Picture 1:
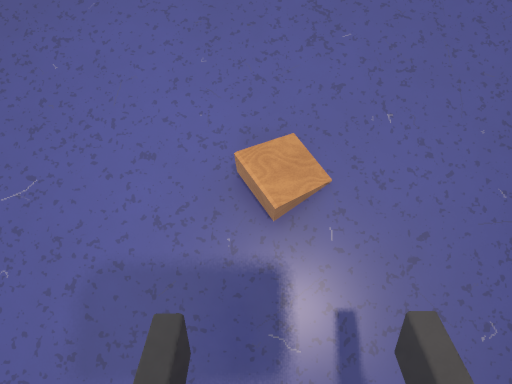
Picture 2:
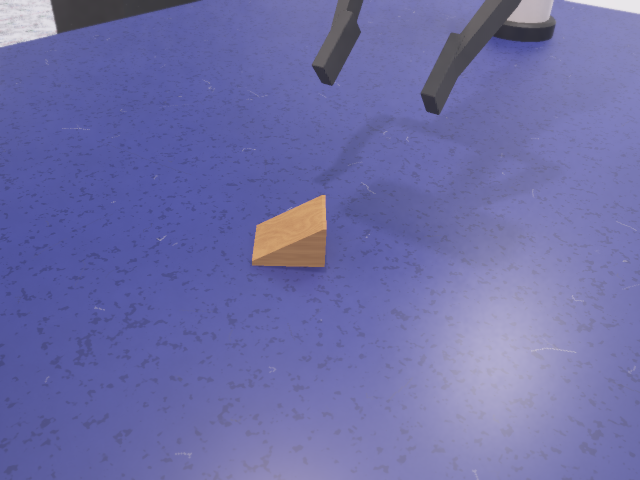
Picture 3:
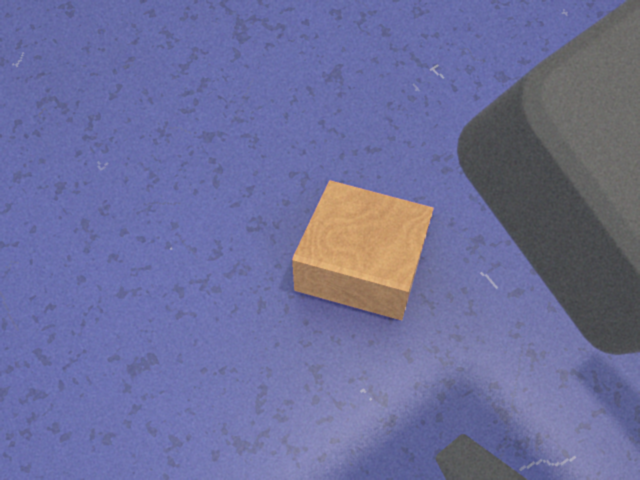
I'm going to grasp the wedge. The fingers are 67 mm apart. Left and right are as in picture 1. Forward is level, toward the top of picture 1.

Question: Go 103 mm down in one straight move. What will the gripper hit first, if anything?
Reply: The table
